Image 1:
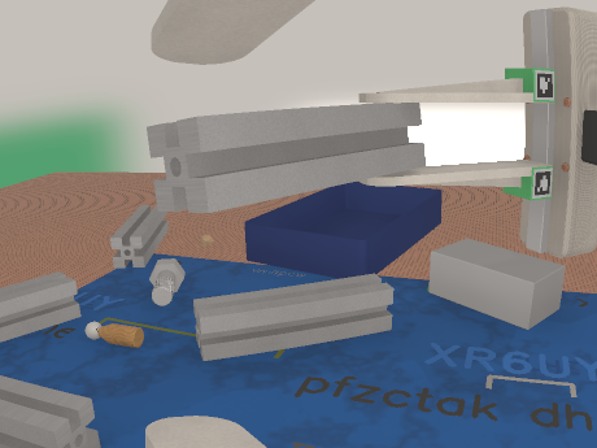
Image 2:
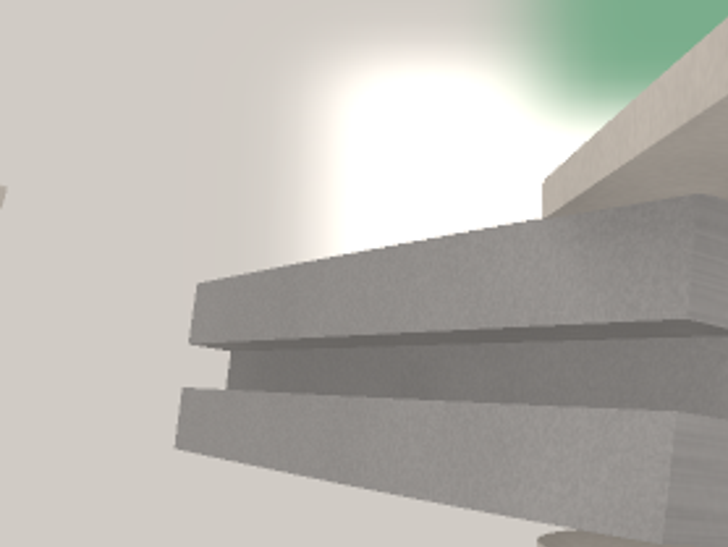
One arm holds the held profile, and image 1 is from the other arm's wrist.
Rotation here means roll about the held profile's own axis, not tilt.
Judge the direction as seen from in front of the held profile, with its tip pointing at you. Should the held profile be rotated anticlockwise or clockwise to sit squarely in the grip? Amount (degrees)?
7° clockwise

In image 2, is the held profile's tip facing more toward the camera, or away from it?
away
